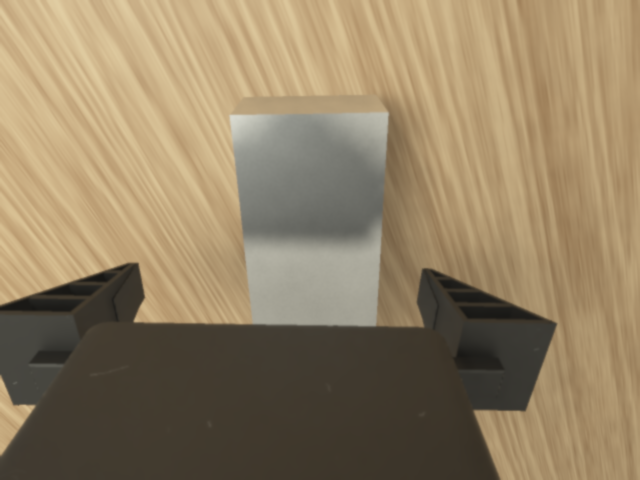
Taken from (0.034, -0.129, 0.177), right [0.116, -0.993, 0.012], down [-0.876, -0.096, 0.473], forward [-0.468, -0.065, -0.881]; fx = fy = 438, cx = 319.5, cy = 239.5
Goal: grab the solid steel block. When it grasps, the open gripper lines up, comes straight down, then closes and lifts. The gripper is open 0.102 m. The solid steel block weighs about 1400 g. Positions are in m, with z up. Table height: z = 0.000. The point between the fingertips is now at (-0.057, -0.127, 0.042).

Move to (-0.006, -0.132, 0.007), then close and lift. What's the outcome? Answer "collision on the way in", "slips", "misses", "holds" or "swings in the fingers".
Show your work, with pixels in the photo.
Open fingertips: (177, 117) and (441, 125)
Their height above the table: 0.007 m
Way in: clear.
The fingers overlap it by 0.025 m from their tips.
Width at the pads: 0.052 m
Once gripped, the pads press on it head-on.
Weight: about 1400 g
Center of mass: (313, 240), 0.048 m horizontally from the middle of where it's gripped
That's more twist than the pads can resist.
Answer: swings in the fingers
